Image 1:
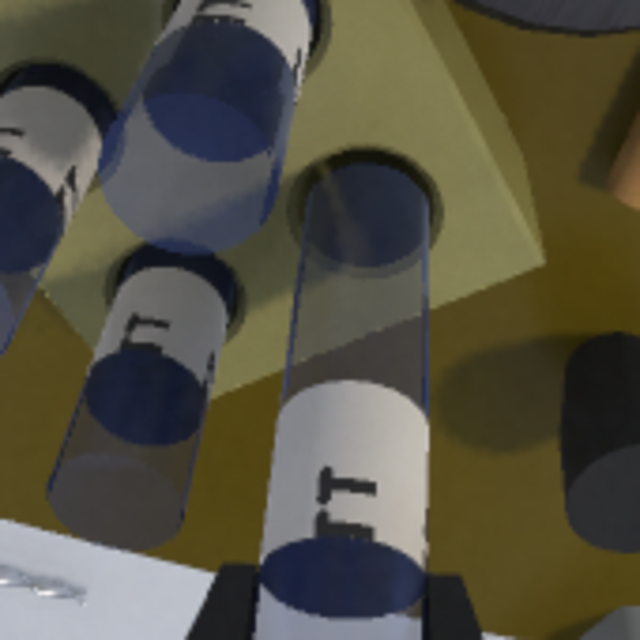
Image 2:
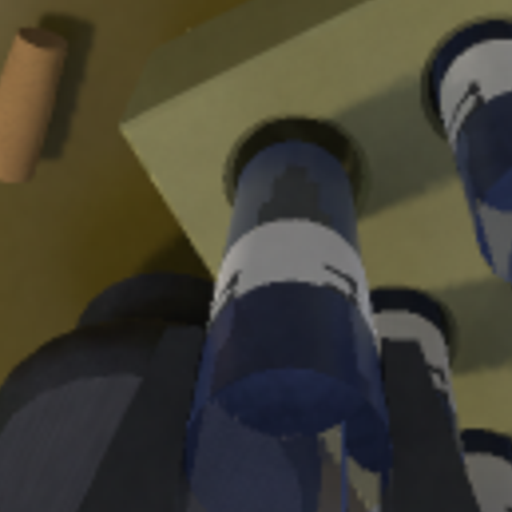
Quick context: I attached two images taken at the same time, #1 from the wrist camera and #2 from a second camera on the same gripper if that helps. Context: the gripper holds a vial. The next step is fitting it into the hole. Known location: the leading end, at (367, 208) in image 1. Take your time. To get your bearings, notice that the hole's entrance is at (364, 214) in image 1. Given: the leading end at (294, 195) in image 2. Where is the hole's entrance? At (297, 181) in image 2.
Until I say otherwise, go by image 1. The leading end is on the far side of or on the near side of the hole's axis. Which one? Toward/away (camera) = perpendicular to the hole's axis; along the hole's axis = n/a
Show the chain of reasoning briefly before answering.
Image 1: leading end at (367, 208), hole at (364, 214)
Image 2: leading end at (294, 195), hole at (297, 181)
Let g be the gap along the axis, d the offset away from image 1's camera, and s the offset to the right in image 1
s ≈ 0.4 mm
In image 1 it looks -1.0 mm out along the axis: 0.5 g + 0.87 d = -1.0
In image 2 it looks 2.7 mm out along the axis: 0.43 g - 0.9 d - 0.01 s = 2.7
Solving: g = 1.8 mm, d = -2.2 mm
Final answer: Near side
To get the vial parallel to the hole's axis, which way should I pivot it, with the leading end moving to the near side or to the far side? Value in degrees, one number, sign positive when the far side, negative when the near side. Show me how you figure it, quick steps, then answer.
Leading end at (367, 208)
50 mm back along its center line: (352, 439)
If it were straight, that would be at (357, 395)
The difference has a component of 47.3 px to the far side
At about 5.5 px/mm, that's 47.3 / 5.5 = 8.6 mm
Its tail end leans asin(8.6 / 50) = 10° that way, so its leading end points to the near side
Final answer: 10
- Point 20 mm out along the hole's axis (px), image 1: (361, 277)
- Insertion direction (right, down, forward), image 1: [0.05, -0.63, 0.78]
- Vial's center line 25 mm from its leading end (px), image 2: (293, 238)
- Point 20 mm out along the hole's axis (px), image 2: (294, 231)
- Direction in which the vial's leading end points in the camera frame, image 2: [0.01, -0.22, 0.98]
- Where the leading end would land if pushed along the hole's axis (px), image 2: (294, 191)
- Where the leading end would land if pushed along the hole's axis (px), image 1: (367, 203)
